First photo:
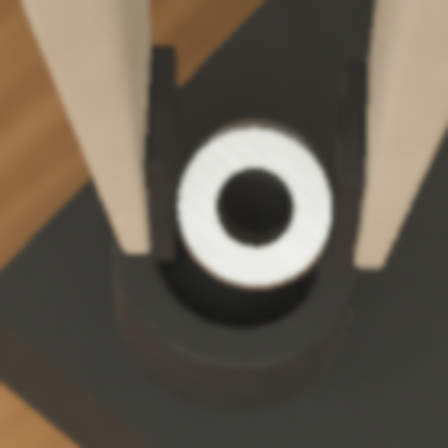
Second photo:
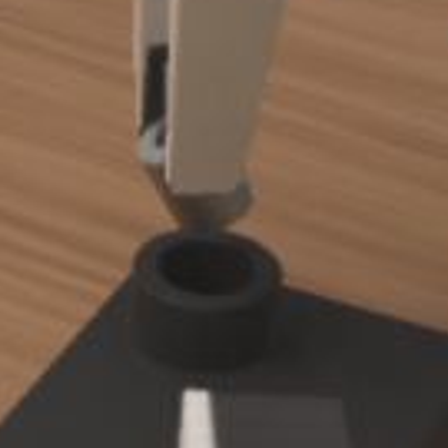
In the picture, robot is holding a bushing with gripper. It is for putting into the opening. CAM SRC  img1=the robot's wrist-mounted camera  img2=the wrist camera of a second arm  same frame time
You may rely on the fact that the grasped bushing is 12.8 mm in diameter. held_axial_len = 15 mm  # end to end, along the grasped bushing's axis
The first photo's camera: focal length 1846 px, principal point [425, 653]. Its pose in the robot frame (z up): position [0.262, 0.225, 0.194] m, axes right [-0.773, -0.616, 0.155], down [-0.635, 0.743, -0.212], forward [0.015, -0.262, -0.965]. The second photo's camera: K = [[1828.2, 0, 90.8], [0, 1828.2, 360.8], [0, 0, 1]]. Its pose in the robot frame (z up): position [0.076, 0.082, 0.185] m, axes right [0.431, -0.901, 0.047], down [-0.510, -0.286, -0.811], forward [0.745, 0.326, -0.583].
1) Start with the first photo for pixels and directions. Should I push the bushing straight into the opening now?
Not yet. Swing the bushing's rear end 30° away from the viewer, pivoting on its leading end. Shift the bushing 0.9 mm to the left. Then slide it straight in.
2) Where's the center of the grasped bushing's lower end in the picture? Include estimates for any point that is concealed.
[257, 195]
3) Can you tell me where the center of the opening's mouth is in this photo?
[239, 249]
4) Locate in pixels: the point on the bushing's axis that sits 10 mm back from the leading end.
[255, 203]
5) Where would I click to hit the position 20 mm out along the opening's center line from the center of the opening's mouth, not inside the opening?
[253, 147]
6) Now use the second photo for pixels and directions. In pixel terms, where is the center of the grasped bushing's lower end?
[216, 208]
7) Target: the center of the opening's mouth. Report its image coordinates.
[208, 266]
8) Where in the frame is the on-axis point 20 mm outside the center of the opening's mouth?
[219, 152]
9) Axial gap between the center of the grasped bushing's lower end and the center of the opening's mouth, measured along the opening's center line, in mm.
11.0 mm
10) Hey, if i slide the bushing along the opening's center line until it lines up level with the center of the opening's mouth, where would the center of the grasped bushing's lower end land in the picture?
[210, 269]
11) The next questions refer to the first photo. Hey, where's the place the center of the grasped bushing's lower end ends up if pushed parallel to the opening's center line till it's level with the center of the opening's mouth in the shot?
[249, 248]
